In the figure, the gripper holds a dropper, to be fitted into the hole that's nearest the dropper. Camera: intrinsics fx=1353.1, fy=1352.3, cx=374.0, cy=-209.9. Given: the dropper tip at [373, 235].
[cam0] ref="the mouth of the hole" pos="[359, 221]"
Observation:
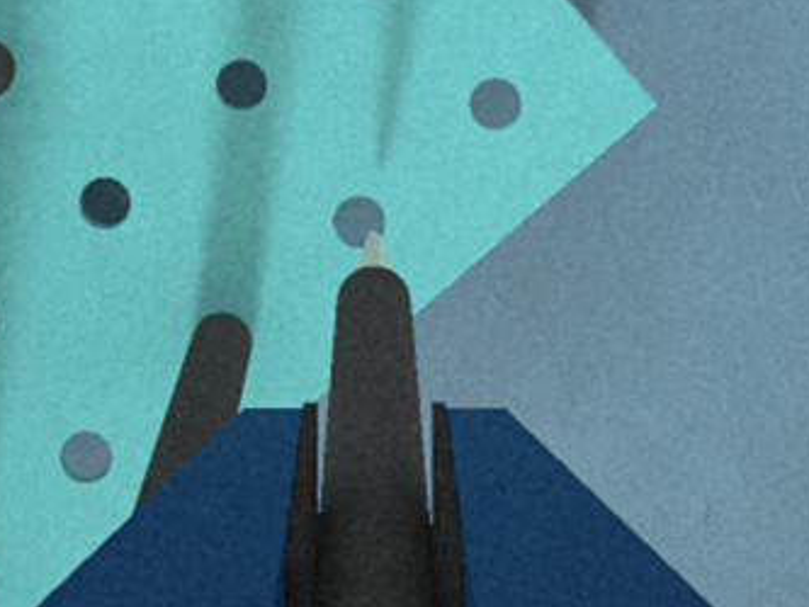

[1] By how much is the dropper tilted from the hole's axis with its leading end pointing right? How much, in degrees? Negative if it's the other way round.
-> 0

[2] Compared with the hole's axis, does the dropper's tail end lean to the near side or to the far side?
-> near side

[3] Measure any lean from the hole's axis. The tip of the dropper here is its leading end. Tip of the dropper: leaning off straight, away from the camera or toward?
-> Away

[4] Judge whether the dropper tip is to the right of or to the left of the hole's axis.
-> right

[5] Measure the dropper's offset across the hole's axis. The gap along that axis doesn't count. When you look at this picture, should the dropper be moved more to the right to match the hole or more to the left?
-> left
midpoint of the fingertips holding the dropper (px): [374, 530]
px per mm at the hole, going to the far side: 7.9
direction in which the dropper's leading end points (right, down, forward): [0.00, 0.05, 1.00]
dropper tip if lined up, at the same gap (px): [358, 237]
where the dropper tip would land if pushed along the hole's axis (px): [373, 219]
